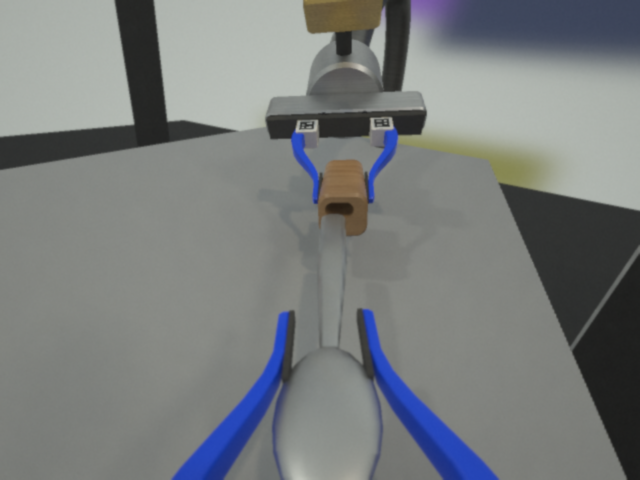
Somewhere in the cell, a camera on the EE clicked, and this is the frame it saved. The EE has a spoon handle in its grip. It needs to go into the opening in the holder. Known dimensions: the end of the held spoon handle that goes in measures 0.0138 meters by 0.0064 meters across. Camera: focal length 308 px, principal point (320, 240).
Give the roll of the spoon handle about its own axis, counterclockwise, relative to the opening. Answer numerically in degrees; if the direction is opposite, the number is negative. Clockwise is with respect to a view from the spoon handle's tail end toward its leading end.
0
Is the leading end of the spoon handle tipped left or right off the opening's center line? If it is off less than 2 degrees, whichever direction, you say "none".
none
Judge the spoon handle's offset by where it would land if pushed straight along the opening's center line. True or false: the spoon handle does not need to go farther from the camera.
True
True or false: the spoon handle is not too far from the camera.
False
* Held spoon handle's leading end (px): (333, 217)
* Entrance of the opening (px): (339, 210)
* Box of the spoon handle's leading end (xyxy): [326, 214, 340, 220]
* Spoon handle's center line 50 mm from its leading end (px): (331, 265)
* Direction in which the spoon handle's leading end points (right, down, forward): [0.05, -0.50, 0.87]
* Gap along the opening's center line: 7.3 mm
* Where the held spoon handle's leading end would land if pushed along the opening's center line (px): (333, 211)
